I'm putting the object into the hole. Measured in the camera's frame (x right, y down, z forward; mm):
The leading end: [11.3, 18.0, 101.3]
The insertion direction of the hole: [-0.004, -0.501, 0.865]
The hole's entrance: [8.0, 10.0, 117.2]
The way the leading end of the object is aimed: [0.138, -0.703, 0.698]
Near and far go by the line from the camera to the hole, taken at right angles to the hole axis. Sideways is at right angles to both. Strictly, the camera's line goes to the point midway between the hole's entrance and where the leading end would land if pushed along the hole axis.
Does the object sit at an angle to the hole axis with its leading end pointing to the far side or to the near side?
near side
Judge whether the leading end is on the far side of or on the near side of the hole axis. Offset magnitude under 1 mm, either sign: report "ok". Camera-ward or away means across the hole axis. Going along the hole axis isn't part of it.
ok
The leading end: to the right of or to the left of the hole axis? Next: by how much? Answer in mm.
right, 3.4 mm
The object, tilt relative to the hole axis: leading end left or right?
right
